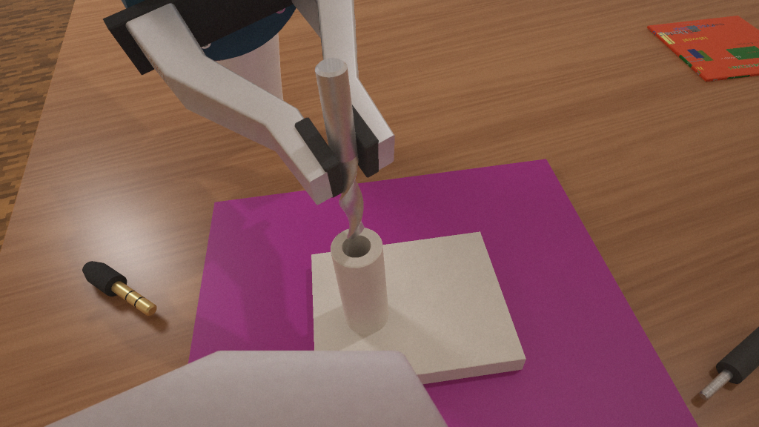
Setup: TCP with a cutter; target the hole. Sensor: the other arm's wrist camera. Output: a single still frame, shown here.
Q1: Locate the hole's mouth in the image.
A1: (356, 246)

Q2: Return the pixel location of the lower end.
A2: (355, 232)

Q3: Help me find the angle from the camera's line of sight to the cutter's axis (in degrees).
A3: 38.9°

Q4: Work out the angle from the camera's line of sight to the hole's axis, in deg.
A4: 39.6°

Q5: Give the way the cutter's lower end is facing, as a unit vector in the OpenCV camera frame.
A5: [0.05, 0.65, 0.76]

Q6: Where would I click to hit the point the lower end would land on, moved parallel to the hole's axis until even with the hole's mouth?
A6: (357, 242)

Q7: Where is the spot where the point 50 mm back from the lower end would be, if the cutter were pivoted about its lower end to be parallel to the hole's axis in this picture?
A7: (339, 123)

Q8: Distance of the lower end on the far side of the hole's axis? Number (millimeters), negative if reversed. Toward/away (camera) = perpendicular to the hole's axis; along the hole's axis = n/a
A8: +1.9

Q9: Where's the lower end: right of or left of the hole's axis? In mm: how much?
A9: right, 0.5 mm

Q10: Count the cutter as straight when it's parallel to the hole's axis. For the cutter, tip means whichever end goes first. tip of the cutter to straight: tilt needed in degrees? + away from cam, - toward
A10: -2.4°

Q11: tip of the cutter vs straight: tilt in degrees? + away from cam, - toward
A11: +2.4°
